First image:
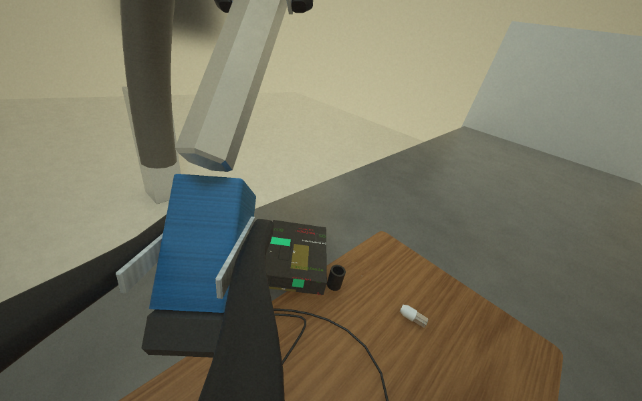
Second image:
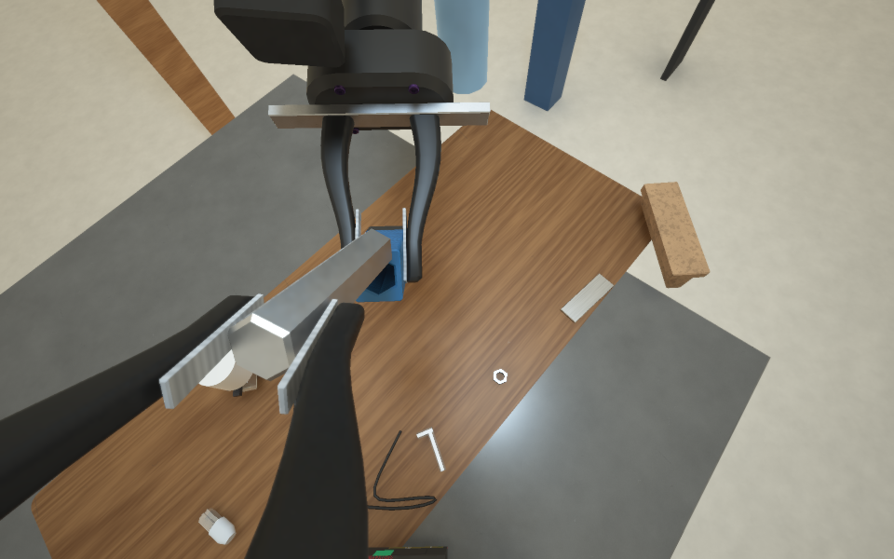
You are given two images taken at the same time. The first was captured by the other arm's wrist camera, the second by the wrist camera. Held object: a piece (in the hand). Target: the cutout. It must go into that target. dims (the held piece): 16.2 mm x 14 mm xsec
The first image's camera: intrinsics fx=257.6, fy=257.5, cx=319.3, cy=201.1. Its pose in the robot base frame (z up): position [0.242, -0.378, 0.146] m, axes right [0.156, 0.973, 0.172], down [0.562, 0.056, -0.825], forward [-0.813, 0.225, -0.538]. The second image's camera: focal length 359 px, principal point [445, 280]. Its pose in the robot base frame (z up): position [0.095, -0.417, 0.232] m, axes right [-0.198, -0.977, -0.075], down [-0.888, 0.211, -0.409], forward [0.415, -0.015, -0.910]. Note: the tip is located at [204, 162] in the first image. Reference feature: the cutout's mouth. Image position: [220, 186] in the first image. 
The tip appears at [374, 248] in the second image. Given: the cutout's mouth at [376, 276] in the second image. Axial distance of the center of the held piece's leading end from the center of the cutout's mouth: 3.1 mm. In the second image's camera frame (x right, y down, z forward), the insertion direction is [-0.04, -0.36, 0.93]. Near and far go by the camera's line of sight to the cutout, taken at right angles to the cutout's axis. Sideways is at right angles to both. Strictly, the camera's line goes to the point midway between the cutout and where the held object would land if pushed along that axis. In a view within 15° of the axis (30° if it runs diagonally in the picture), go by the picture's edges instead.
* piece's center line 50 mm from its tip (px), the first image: [254, 24]
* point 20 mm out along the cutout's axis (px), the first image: [228, 131]
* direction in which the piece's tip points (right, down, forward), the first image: [-0.23, 0.95, -0.23]
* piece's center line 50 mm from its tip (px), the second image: [316, 300]
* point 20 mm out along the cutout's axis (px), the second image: [369, 295]
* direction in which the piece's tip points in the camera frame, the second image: [0.13, -0.36, 0.92]
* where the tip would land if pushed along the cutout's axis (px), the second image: [376, 245]
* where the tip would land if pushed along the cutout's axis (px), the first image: [202, 173]
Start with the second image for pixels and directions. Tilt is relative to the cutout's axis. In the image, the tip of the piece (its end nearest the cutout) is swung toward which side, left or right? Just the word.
right
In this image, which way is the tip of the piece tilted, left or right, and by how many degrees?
Right, 8.4 degrees
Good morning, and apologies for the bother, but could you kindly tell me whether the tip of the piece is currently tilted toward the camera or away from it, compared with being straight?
Toward
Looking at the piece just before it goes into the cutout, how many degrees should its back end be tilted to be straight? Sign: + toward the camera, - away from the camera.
+5.1°
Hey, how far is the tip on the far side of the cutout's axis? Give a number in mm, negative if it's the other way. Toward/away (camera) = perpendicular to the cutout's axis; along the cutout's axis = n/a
-12.2
